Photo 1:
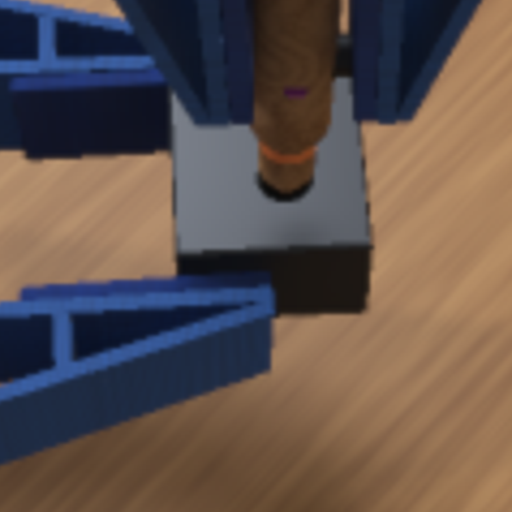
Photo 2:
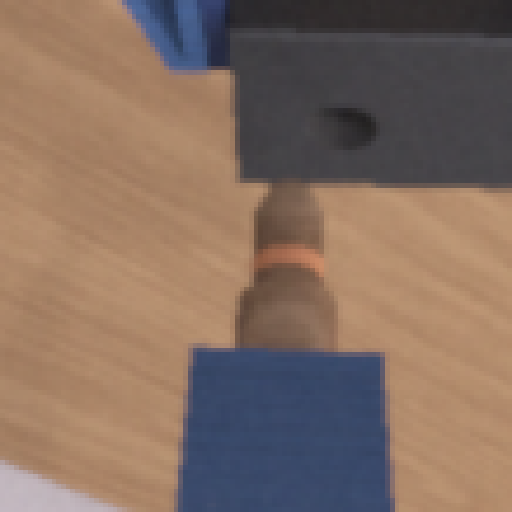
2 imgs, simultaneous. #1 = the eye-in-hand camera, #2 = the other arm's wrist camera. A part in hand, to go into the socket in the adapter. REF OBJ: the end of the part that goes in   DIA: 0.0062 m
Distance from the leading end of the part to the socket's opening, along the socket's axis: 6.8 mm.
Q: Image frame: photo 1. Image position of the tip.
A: (285, 177)
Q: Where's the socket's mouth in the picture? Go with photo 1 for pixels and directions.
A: (284, 178)
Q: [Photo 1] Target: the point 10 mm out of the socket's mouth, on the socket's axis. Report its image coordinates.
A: (284, 127)
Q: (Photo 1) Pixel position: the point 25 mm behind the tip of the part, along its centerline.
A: (294, 34)
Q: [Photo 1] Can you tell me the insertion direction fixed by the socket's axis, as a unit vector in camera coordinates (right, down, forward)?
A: [-0.03, 0.42, 0.91]
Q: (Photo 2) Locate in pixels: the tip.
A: (290, 191)
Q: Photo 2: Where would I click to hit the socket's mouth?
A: (341, 129)
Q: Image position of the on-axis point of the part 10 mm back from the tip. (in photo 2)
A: (287, 292)
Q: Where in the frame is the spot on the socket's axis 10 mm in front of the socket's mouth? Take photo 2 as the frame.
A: (339, 224)
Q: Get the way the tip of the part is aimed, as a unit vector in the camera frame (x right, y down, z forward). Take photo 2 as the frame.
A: [0.00, -0.90, 0.43]
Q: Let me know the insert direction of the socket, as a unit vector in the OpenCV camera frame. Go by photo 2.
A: [0.00, -0.89, 0.46]
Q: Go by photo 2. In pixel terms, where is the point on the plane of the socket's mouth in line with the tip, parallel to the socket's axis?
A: (292, 127)
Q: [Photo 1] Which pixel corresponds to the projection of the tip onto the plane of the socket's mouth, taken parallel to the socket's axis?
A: (286, 210)
